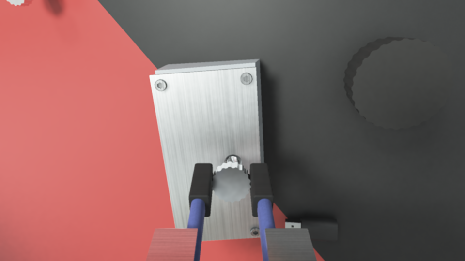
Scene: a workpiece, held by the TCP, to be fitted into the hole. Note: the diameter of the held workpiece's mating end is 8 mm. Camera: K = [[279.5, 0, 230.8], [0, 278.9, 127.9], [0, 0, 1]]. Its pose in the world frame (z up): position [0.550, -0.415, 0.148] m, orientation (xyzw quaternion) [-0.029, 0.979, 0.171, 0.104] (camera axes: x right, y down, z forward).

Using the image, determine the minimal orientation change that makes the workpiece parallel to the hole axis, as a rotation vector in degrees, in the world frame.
[-2, -2, 0]
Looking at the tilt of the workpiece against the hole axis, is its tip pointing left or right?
Right
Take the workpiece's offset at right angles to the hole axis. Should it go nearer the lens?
No
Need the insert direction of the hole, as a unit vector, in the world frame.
[0.21, 0.02, -0.98]
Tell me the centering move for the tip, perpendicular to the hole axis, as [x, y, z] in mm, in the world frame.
[-0.3, 2.7, 0.0]
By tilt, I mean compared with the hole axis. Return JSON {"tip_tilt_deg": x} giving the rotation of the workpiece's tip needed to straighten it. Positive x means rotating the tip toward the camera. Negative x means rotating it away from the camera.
{"tip_tilt_deg": 2}
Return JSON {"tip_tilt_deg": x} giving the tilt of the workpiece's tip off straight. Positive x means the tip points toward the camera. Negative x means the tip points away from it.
{"tip_tilt_deg": -2}
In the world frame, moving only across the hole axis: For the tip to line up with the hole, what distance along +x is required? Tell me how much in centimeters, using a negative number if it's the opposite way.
-0.03
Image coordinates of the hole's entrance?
(233, 162)
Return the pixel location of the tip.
(232, 162)
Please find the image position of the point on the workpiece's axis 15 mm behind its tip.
(231, 173)
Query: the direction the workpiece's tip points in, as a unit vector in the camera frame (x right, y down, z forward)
[0.04, -0.29, 0.96]
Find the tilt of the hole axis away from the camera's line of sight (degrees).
26
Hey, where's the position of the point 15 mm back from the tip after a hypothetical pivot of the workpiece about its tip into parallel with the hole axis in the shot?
(232, 174)
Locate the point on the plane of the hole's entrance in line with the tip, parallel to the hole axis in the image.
(232, 158)
